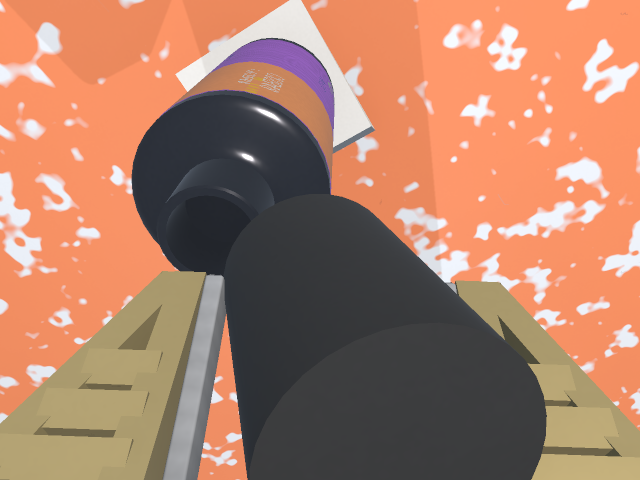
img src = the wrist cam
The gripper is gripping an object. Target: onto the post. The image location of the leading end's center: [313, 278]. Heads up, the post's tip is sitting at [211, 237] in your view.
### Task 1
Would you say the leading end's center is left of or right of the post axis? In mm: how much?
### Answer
14 mm right
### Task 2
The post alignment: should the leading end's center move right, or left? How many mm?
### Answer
14 mm left
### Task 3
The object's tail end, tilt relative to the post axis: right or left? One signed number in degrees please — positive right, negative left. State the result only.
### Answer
12
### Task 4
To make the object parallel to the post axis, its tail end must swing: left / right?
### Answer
left
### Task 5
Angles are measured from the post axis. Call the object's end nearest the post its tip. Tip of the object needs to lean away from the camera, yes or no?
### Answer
No
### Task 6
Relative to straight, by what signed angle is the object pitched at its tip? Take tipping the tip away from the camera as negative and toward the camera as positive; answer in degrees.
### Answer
-11°
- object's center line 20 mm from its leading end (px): [361, 374]
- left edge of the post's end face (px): [156, 222]
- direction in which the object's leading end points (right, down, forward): [-0.22, -0.33, 0.92]
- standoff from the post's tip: 10 mm
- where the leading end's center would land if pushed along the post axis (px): [316, 239]
